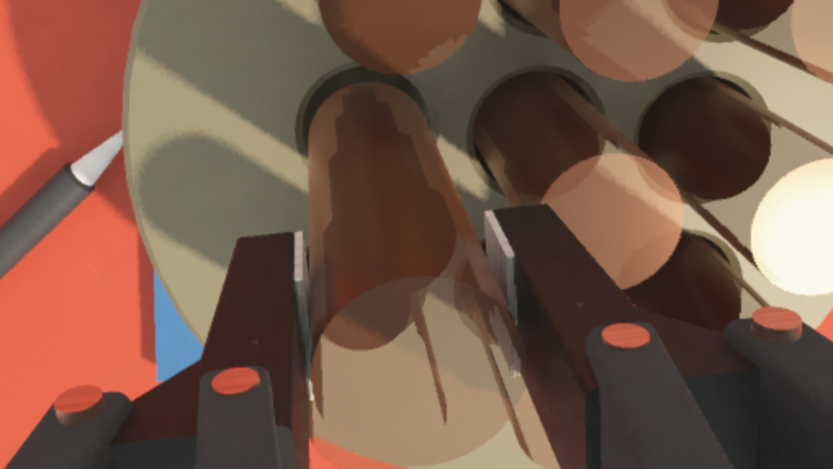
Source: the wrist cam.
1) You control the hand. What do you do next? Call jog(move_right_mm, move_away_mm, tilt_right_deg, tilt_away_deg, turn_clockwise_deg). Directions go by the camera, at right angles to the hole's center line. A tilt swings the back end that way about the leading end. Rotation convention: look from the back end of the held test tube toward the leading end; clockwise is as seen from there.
jog(0.1, 0.0, 0, 0, 0)
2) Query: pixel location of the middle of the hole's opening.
[367, 130]
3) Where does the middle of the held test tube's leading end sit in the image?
[368, 139]
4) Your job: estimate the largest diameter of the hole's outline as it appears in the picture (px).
129 px
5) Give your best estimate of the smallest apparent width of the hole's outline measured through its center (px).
122 px
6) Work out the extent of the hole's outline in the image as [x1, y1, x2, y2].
[302, 67, 431, 190]
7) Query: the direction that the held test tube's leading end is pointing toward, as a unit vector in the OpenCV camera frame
[-0.06, -0.30, 0.95]
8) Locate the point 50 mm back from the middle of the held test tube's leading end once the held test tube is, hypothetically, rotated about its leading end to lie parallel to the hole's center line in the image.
[389, 232]
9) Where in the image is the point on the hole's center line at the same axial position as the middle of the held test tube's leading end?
[369, 139]
